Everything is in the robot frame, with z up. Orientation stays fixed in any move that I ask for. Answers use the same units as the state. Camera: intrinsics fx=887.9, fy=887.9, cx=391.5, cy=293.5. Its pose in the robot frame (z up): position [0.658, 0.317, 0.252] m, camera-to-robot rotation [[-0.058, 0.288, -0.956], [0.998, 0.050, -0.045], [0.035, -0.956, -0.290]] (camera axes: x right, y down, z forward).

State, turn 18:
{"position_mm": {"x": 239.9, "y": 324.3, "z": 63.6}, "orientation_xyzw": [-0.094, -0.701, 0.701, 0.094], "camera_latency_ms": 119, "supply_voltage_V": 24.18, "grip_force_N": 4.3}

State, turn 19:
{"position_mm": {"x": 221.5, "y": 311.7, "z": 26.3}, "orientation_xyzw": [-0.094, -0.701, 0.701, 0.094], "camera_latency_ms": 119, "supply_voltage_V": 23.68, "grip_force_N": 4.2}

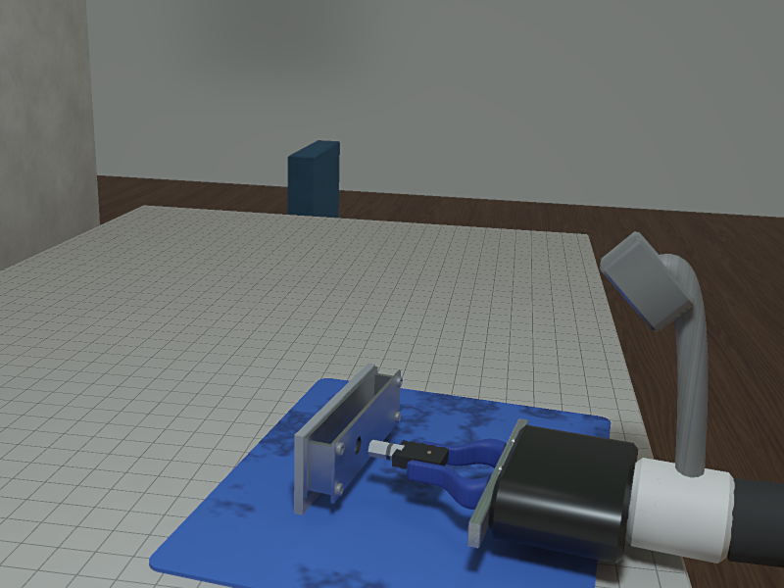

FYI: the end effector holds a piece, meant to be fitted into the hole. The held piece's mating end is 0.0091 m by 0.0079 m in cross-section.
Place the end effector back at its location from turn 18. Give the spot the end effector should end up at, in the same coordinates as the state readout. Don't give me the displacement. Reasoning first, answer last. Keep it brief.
Now at {"x": 221.5, "y": 311.7, "z": 26.3}
Move by {"x": 18.4, "y": 12.6, "z": 37.3}
x: 221.5 + 18.4 = 239.9
y: 311.7 + 12.6 = 324.3
z: 26.3 + 37.3 = 63.6
Answer: {"x": 239.9, "y": 324.3, "z": 63.6}
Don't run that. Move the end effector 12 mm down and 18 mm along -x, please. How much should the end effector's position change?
{"x": -18.0, "y": 0.0, "z": -12.0}
